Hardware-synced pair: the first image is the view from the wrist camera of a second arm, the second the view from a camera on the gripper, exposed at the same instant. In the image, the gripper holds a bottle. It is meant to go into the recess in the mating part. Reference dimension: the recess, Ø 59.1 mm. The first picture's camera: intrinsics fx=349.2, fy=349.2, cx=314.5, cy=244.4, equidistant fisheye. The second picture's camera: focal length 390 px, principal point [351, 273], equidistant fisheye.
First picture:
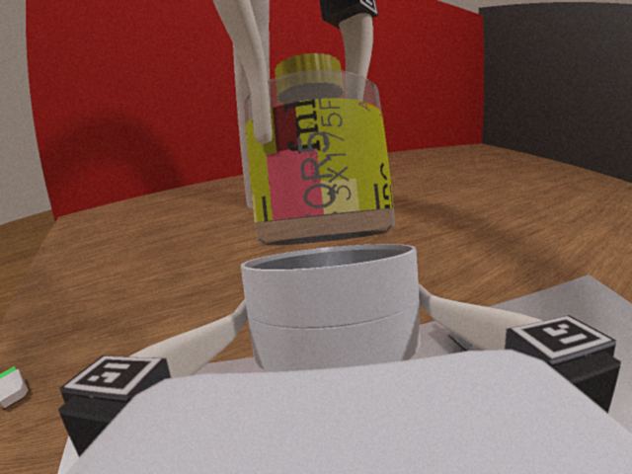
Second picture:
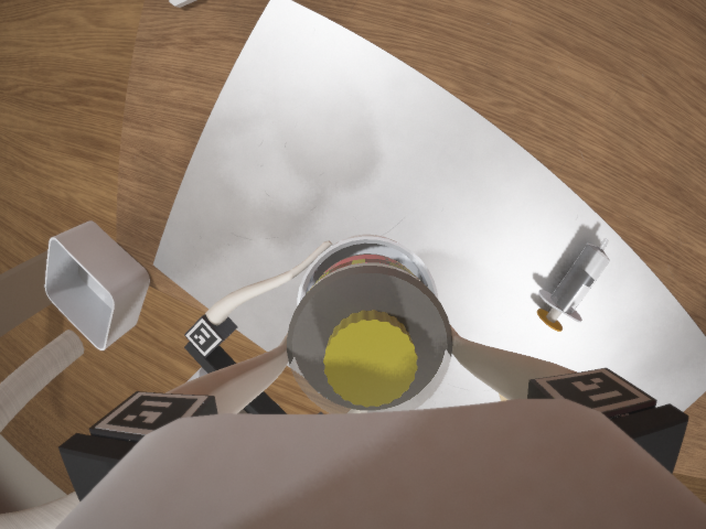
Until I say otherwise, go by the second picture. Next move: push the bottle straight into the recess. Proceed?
Yes. It's lined up and straight, so slide it straight in.
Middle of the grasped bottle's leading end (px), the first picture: [326, 237]
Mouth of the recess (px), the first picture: [328, 254]
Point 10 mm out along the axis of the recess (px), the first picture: [325, 228]
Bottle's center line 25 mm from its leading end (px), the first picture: [319, 170]
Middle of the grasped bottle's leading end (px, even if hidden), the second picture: [368, 311]
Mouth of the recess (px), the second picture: [368, 308]
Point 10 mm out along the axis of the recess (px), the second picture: [368, 313]
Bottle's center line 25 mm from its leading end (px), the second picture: [368, 326]
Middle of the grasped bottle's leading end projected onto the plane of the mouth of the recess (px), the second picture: [367, 308]
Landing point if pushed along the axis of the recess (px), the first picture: [328, 254]
